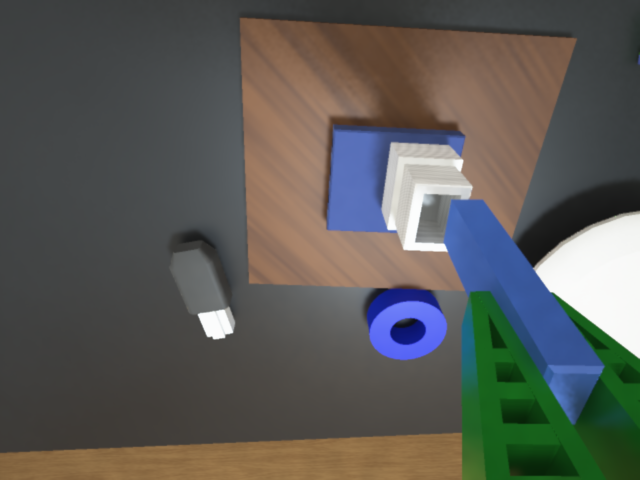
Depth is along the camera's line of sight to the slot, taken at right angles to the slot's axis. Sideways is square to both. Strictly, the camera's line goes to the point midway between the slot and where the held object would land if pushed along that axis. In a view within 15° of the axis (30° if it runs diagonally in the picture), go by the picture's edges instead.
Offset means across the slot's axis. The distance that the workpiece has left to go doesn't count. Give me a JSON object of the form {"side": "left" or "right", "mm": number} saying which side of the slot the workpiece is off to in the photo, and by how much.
{"side": "right", "mm": 5.8}

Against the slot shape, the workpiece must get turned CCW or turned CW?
CW

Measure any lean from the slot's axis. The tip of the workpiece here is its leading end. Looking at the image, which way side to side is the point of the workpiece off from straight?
Right

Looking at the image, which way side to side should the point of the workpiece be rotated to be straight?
Left

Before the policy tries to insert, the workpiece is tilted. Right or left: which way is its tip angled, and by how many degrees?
Right, 2 degrees

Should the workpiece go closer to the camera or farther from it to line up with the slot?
Closer

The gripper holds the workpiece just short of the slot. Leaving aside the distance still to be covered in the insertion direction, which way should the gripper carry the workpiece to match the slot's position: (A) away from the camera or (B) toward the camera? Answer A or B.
B
